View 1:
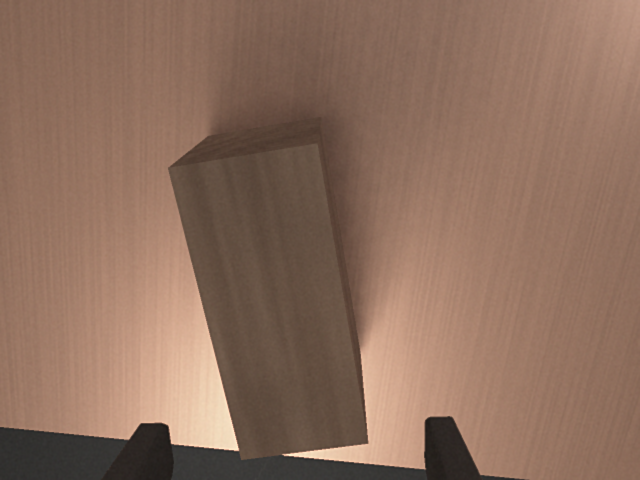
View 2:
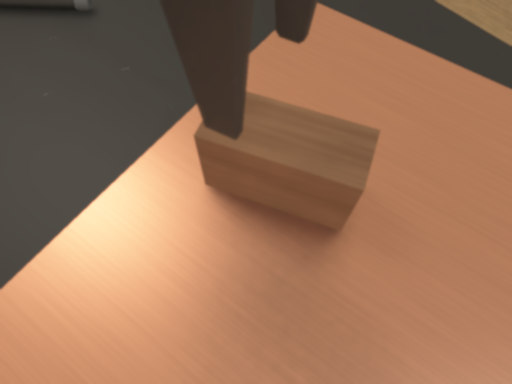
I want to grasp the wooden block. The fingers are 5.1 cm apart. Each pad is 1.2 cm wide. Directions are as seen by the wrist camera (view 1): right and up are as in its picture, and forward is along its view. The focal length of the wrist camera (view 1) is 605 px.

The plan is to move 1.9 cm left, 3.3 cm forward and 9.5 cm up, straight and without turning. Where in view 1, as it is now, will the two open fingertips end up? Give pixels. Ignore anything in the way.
[129, 30] and [327, 22]

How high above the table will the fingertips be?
2.0 cm

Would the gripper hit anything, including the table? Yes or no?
No
